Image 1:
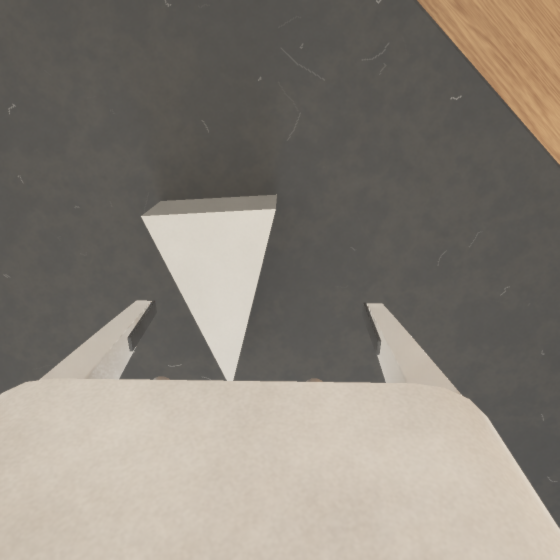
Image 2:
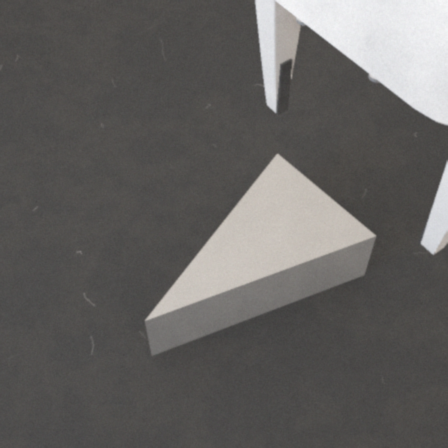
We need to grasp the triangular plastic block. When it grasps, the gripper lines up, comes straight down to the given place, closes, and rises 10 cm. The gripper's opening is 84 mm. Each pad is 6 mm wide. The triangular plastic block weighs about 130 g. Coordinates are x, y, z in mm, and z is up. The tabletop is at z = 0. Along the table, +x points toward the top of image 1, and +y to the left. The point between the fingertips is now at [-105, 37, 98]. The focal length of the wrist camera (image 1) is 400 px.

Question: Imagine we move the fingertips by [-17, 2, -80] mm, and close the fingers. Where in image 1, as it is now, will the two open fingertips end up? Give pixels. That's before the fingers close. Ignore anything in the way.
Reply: [195, 270] and [333, 271]

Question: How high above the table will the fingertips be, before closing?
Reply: 18 mm

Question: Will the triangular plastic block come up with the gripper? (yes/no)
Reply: no

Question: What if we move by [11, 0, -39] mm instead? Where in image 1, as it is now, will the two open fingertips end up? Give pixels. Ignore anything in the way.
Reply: [177, 250] and [350, 251]

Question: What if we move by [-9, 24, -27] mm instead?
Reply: [126, 296] and [301, 298]
